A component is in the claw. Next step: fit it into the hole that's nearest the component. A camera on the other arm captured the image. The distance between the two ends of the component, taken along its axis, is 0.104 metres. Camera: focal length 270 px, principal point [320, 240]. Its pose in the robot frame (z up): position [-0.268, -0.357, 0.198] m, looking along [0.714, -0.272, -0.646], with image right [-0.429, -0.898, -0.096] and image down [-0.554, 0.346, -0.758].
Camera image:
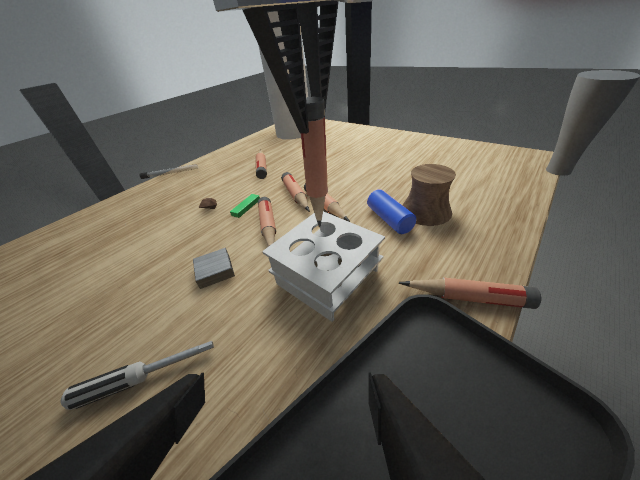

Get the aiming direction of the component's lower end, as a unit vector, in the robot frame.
[0.03, 0.03, -1.00]

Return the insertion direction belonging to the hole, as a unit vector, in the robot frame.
[0.00, 0.00, -1.00]

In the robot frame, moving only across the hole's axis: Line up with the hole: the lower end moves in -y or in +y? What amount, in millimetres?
-y, 4.8 mm

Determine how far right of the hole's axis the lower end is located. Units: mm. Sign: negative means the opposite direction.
-3.3

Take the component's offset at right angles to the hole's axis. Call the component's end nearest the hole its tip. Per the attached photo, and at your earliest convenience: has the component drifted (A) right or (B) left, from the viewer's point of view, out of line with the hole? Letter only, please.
B

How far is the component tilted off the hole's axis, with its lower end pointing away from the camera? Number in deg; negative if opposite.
1

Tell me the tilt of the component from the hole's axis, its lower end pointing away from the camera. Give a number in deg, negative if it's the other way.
1

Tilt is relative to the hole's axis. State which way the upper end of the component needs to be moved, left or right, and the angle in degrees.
Left, 2 degrees

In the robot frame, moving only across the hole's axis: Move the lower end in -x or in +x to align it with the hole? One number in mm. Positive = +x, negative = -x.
3.0

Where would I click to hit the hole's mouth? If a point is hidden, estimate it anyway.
[323, 229]

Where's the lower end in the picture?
[319, 226]

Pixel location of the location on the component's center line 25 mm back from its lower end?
[318, 203]

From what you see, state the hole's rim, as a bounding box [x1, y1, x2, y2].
[311, 221, 335, 237]

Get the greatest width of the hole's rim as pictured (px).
24 px

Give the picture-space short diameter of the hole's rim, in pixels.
15 px

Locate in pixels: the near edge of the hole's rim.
[324, 237]

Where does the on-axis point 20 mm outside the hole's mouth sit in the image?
[321, 211]

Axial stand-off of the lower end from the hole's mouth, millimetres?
6.7 mm

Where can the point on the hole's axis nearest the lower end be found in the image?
[322, 223]

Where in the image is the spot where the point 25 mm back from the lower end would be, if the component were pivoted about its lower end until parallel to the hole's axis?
[316, 203]

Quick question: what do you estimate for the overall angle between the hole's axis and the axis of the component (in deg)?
3°

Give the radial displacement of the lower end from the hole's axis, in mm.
5.6 mm
